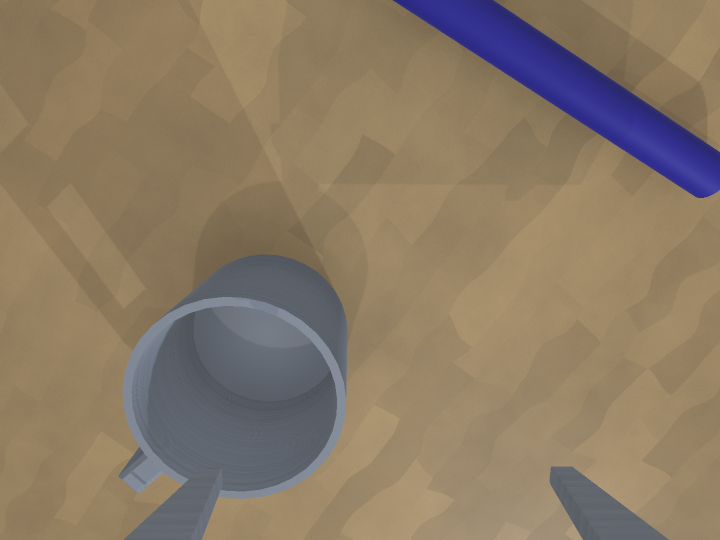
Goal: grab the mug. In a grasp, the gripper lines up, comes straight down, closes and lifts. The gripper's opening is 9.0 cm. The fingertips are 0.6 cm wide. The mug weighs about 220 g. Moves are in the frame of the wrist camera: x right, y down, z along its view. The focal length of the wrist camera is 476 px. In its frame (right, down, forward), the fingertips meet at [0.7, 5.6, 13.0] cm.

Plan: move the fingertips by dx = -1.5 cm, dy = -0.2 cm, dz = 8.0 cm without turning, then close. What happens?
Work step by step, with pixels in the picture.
Open fingertips: [241, 392] and [444, 391]
Their height above the table: 5.5 cm
Way in: clear.
The fingers overlap it by 2.3 cm from their tips.
Width at the pads: 0.4 cm
Once gripped, the pads press on it head-on.
Weight: about 220 g
Center of mass: [249, 362], 4.6 cm horizontally from the middle of where it's gripped
The pads can hold that.
Answer: It's held firmly, and lifts cleanly.
